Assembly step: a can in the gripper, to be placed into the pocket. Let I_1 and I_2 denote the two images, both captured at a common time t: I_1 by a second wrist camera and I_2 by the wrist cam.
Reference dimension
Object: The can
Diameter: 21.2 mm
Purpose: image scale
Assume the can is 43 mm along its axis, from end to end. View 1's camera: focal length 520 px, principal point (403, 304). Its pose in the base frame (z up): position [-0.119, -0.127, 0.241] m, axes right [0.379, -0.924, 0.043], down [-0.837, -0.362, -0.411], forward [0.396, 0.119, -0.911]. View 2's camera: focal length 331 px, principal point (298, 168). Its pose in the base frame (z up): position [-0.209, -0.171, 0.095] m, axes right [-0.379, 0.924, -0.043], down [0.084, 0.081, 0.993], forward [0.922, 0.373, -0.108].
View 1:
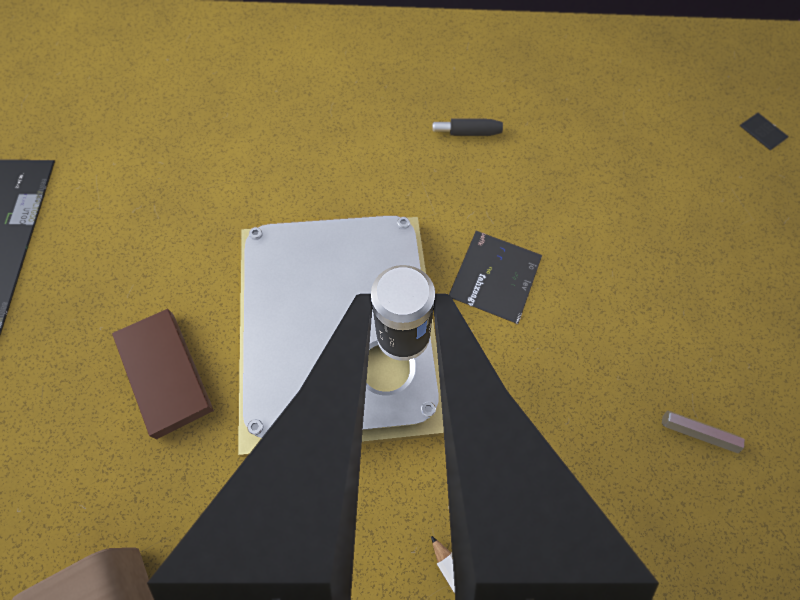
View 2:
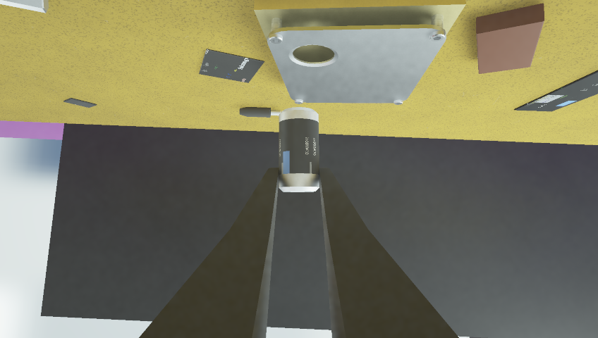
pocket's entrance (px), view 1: (385, 366)
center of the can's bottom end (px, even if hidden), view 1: (403, 337)
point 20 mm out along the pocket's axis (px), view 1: (386, 352)
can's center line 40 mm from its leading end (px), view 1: (403, 294)
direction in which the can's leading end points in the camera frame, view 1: [0.00, 0.41, 0.91]
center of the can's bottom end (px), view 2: (298, 111)
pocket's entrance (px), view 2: (313, 56)
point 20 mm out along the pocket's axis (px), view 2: (311, 92)
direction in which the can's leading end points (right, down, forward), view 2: [0.00, -0.99, 0.11]
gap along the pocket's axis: 29.9 mm
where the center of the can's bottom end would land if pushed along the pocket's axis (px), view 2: (301, 58)
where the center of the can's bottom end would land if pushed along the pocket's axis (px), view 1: (400, 360)

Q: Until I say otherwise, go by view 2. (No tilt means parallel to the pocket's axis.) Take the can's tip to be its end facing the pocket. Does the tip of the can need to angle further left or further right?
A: Further right

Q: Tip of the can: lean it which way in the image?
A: Right

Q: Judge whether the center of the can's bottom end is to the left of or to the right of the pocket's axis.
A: left

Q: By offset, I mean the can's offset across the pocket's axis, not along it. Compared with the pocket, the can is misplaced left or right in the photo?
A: Left

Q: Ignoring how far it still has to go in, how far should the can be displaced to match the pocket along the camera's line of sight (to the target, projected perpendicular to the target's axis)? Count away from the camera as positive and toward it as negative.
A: -3.0 mm

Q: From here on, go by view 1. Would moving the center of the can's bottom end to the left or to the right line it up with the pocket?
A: left

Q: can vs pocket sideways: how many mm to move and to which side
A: 6.4 mm, left
